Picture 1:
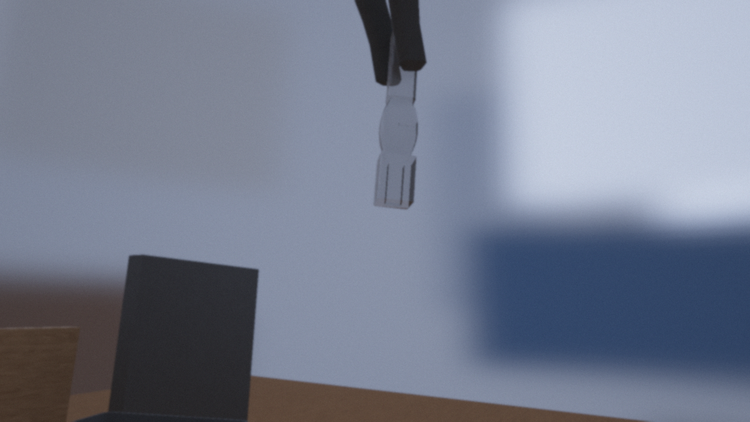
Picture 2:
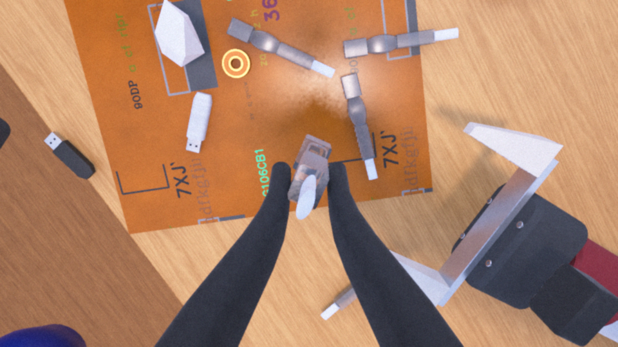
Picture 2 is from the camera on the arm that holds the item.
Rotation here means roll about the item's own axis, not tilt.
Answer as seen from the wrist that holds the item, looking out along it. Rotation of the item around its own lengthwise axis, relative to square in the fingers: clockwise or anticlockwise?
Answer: Clockwise
